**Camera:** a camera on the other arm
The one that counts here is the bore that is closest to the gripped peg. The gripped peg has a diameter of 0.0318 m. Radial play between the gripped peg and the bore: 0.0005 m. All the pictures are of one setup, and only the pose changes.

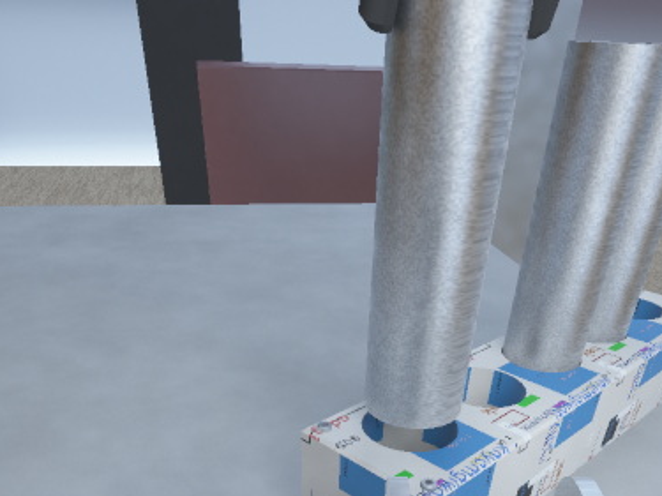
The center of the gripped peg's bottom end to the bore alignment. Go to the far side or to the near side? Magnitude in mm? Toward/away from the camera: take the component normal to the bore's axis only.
0.0 mm

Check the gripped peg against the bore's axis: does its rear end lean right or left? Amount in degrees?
0°

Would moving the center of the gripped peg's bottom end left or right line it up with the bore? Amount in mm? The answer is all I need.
0.0 mm

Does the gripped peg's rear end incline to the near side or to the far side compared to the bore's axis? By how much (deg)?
0°
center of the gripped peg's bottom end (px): (412, 403)

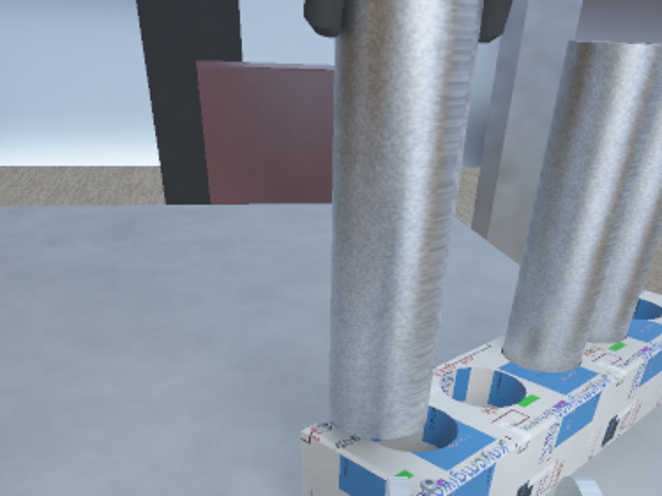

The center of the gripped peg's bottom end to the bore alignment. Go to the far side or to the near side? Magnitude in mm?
far side, 6.2 mm

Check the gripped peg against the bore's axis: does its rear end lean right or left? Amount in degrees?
0°

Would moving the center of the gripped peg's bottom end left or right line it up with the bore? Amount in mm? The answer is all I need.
right, 10.9 mm

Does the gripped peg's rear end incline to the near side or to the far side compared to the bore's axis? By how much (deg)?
0°
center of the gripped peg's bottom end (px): (377, 412)

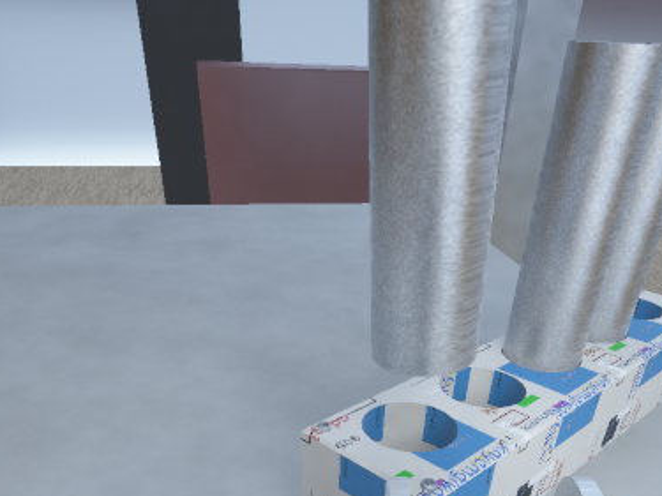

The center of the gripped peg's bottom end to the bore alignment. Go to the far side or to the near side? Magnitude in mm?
far side, 3.3 mm

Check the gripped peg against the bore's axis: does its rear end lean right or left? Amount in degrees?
left, 4°

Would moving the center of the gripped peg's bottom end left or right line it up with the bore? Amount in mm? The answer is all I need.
left, 1.5 mm

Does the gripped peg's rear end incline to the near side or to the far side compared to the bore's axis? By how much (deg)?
near side, 2°
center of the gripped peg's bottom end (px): (423, 352)

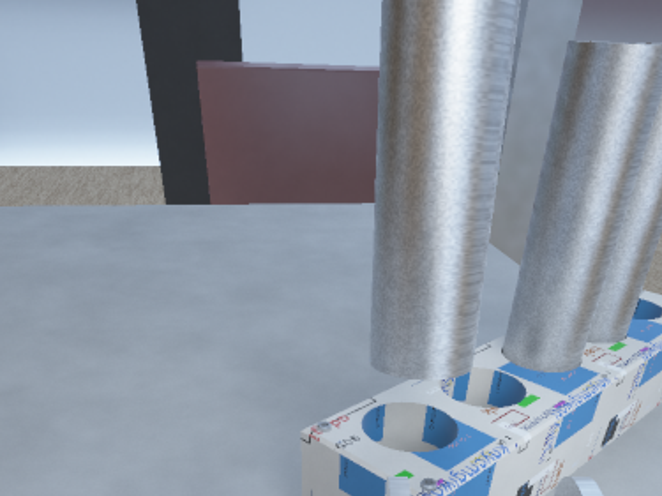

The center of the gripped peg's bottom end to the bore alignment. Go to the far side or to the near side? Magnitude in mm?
far side, 2.2 mm

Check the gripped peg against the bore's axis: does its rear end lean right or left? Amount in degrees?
left, 2°

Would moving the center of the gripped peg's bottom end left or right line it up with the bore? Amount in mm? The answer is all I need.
left, 1.1 mm

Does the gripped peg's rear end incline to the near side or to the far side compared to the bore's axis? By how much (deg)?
far side, 7°
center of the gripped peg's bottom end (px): (420, 362)

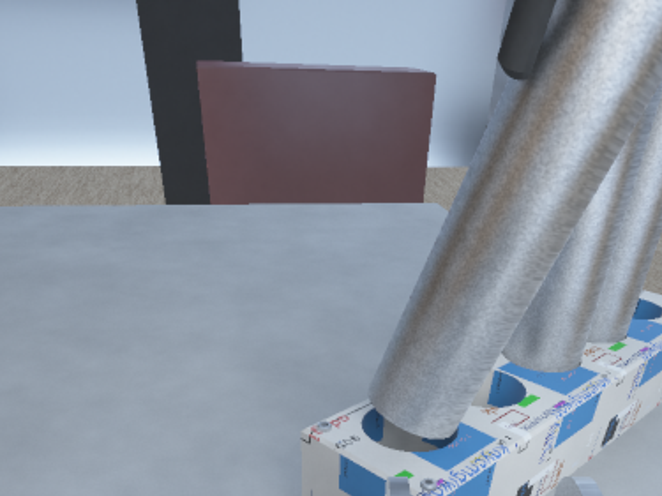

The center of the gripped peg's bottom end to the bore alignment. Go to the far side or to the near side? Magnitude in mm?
far side, 0.2 mm

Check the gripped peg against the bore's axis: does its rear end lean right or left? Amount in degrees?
right, 19°

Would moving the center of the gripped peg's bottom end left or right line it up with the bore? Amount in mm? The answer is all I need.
left, 0.1 mm
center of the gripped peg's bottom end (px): (412, 408)

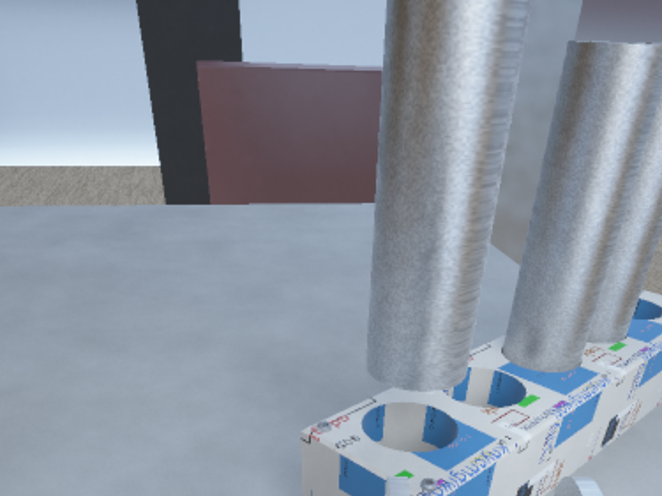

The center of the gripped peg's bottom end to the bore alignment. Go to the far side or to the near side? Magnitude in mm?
near side, 0.3 mm

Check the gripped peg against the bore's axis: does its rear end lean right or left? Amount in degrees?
0°

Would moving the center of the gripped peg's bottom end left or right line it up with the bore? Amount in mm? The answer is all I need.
right, 0.1 mm

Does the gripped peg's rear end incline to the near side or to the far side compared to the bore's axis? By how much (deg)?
0°
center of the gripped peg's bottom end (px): (416, 367)
